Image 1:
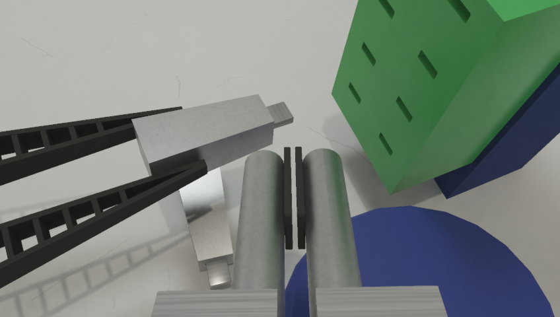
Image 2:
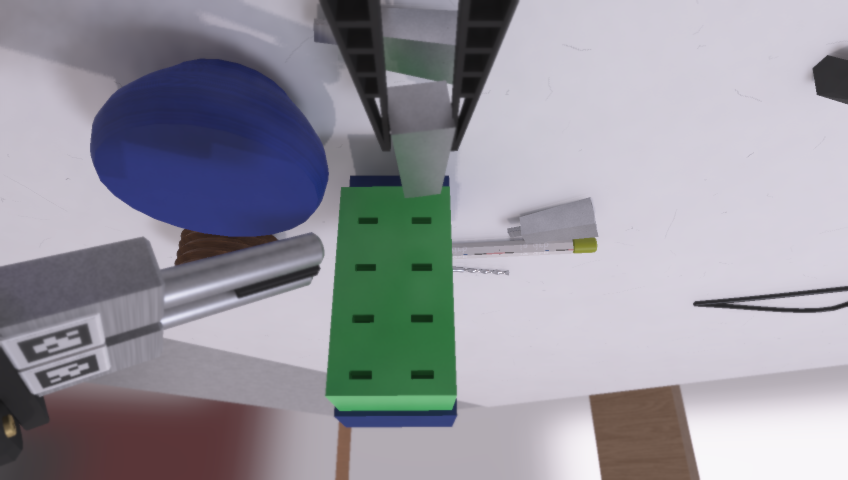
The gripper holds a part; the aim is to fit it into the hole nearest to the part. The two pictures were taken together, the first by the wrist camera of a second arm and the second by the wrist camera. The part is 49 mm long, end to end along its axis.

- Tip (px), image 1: (288, 111)
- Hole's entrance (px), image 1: (354, 93)
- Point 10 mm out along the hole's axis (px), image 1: (329, 101)
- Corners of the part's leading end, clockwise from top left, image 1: (283, 101), (294, 117), (293, 122), (283, 106)
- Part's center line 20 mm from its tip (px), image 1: (232, 129)
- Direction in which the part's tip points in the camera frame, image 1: [0.90, -0.31, 0.29]
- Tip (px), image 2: (420, 193)
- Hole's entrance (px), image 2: (421, 220)
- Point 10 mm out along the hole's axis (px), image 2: (421, 208)
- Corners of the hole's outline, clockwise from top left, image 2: (411, 217), (431, 217), (431, 223), (411, 223)
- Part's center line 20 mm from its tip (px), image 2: (420, 163)
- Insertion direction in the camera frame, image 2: [0.00, 0.44, 0.90]
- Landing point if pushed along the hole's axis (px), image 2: (420, 226)
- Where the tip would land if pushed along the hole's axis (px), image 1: (356, 89)
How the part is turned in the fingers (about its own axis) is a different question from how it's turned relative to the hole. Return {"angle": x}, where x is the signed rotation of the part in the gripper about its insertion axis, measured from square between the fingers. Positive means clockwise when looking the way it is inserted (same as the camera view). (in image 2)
{"angle": -8}
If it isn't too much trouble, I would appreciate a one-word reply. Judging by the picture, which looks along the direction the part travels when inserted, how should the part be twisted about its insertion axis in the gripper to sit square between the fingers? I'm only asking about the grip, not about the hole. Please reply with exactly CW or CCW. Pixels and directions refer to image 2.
CW
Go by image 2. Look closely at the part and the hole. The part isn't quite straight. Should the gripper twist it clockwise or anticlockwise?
clockwise
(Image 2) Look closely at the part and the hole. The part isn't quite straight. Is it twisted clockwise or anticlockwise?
anticlockwise
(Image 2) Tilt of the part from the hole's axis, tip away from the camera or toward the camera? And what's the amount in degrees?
2 degrees away
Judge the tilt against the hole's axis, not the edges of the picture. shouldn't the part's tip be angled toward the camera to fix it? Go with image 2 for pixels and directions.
yes
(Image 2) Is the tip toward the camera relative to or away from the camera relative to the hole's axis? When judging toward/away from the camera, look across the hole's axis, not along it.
Toward
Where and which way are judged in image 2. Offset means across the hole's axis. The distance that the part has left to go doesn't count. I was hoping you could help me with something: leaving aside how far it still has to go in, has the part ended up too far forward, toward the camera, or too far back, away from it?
forward
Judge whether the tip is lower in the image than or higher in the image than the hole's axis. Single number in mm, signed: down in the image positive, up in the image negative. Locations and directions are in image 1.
-1.0
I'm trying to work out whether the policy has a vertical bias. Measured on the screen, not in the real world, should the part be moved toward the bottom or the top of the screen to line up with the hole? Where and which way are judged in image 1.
Bottom
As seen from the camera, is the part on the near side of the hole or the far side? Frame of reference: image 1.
near
